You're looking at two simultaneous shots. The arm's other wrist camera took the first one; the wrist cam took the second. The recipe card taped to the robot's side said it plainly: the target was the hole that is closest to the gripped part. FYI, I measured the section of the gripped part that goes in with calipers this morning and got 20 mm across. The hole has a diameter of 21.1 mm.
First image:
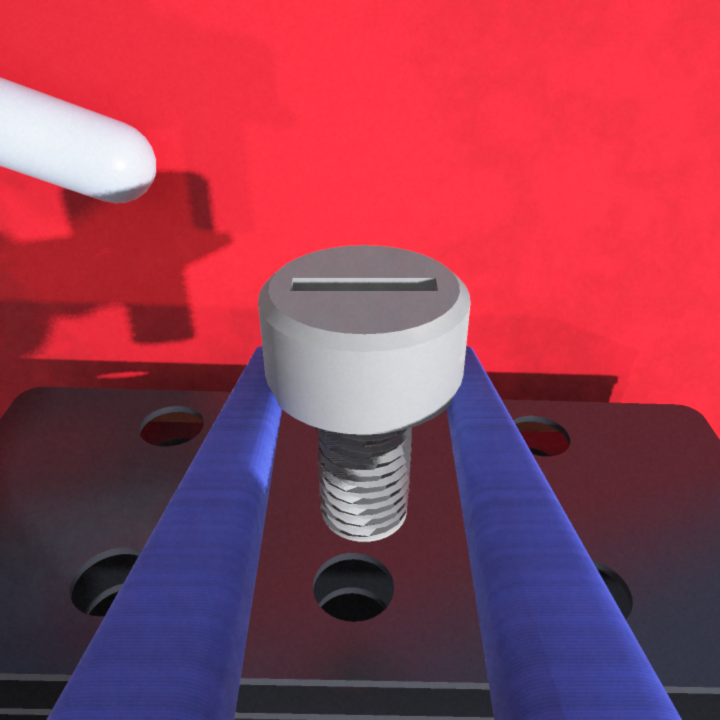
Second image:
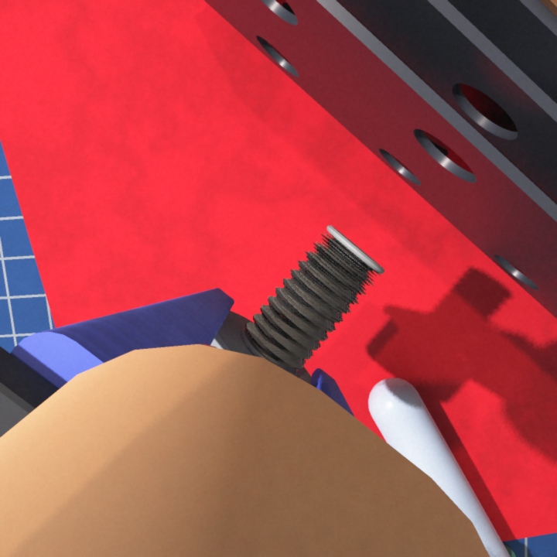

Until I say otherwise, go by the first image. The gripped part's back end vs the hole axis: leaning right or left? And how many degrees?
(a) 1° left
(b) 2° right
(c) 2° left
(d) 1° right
c
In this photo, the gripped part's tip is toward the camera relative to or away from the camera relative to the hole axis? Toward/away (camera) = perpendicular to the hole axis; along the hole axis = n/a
Toward
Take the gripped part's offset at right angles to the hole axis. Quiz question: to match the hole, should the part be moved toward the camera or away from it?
Away from it
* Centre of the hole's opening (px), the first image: [353, 585]
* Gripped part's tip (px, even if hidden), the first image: [364, 509]
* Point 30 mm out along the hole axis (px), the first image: [357, 503]
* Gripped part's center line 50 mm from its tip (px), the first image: [364, 318]
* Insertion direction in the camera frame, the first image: [-0.03, 0.83, 0.55]
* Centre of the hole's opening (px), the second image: [444, 156]
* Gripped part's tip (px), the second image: [357, 247]
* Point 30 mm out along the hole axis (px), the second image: [366, 241]
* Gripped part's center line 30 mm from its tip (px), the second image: [285, 331]
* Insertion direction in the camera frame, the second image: [0.65, -0.74, -0.14]
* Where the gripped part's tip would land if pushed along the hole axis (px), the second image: [444, 150]
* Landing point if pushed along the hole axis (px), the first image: [359, 600]
